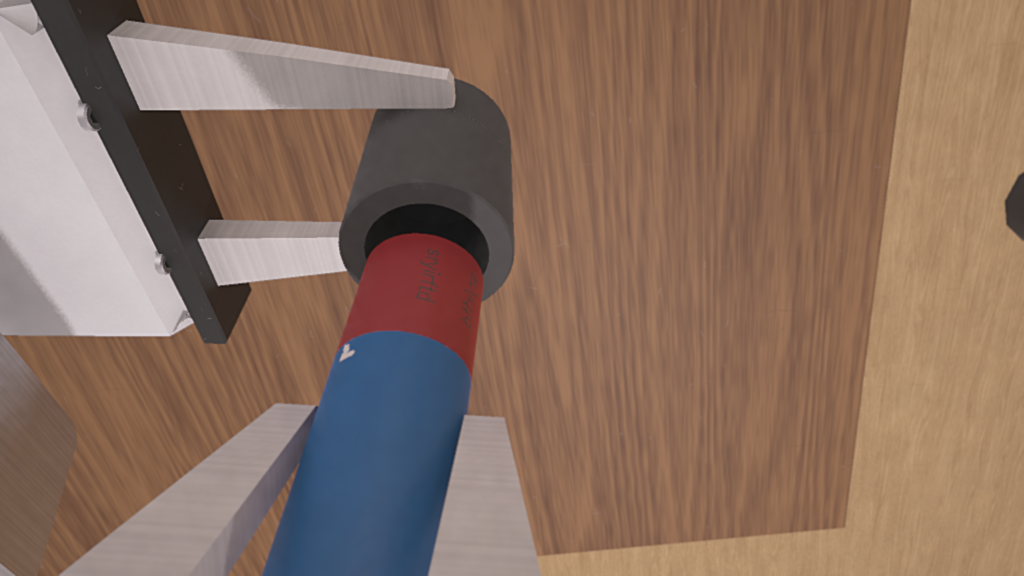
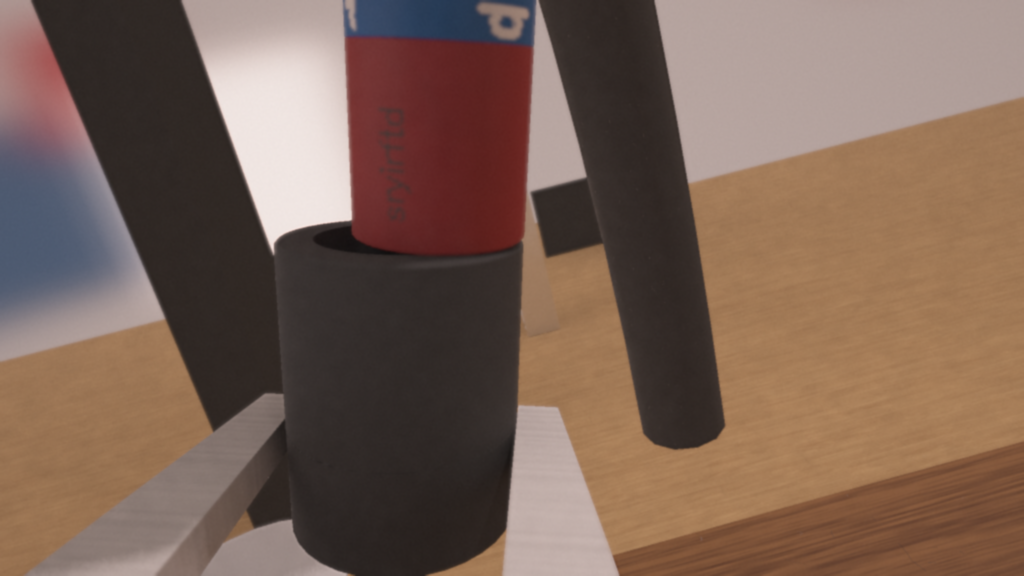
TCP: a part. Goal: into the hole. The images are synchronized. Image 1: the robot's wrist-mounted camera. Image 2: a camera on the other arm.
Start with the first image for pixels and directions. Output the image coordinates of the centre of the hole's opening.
[427, 254]
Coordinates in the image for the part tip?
[425, 278]
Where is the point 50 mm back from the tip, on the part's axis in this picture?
[360, 561]
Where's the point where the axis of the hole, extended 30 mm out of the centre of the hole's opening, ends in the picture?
[409, 393]
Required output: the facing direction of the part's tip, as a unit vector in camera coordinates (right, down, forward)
[0.04, -0.69, 0.73]
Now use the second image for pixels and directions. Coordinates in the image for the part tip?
[439, 233]
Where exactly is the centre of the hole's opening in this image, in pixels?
[402, 237]
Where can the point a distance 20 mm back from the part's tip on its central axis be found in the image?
[440, 62]
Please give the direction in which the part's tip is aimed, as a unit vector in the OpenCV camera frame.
[-0.05, 0.94, 0.32]
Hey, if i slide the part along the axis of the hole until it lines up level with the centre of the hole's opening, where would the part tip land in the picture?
[439, 239]
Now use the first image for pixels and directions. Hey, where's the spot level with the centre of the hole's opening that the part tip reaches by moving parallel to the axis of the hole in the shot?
[425, 275]
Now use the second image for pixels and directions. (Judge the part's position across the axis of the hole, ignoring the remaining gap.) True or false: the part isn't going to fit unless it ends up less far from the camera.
False
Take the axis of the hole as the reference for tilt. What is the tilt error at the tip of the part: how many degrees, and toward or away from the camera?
4° away from the camera
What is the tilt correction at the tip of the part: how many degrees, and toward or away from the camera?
4° toward the camera
